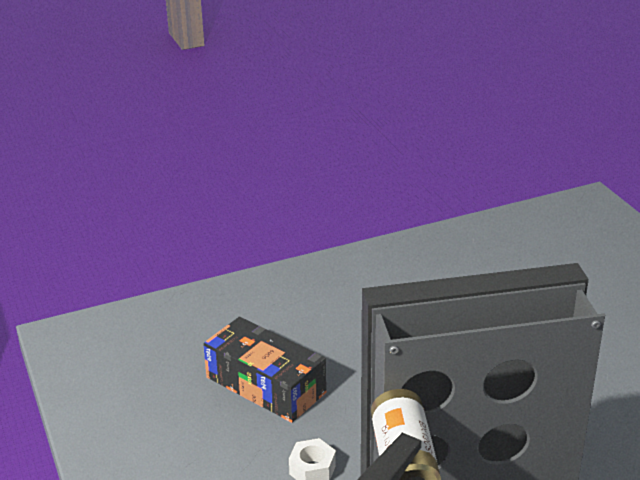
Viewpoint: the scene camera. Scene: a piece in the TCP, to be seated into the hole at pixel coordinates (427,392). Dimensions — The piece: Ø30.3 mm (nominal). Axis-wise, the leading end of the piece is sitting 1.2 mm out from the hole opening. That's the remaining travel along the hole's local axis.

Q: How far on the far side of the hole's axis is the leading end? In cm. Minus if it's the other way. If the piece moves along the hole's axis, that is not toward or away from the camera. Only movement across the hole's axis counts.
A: 0.01
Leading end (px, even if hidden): [396, 405]
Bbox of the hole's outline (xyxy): [400, 371, 453, 413]
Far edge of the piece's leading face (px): [401, 420]
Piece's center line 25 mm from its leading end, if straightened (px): [406, 435]
